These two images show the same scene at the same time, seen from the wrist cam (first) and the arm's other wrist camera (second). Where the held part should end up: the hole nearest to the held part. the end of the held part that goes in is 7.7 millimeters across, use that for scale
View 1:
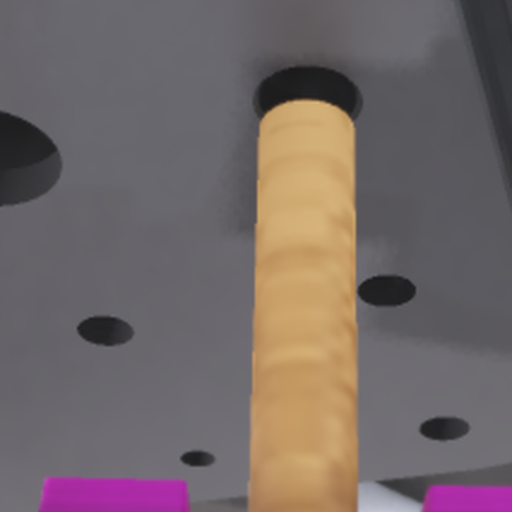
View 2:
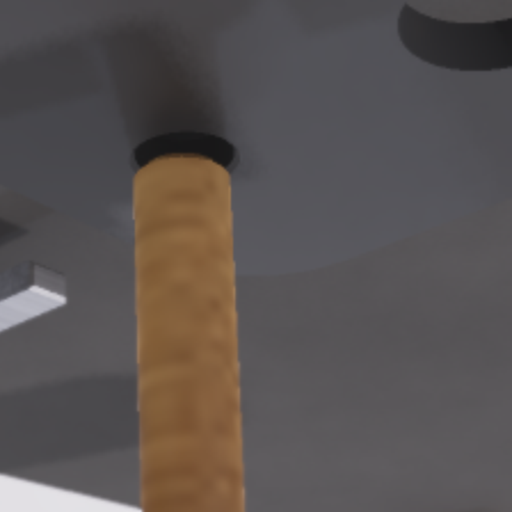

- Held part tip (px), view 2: [181, 171]
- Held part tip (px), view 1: [306, 122]
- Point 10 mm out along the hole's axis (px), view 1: [306, 202]
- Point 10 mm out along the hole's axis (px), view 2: [188, 273]
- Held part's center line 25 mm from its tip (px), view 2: [191, 468]
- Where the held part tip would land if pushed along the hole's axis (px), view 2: [180, 155]

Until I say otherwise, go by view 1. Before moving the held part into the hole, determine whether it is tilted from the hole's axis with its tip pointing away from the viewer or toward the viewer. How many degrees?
0.0 degrees

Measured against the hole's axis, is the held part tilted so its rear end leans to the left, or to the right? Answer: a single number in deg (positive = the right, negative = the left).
0.0
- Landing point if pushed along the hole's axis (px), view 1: [306, 109]
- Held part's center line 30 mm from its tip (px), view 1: [304, 450]
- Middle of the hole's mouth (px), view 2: [184, 160]
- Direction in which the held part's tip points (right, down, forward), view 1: [0.00, -0.86, 0.51]
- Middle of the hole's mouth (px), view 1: [307, 102]

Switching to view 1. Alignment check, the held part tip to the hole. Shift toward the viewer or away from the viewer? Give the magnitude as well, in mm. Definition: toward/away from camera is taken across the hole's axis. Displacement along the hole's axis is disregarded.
Toward, 1 mm

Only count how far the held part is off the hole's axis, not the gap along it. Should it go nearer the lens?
Yes
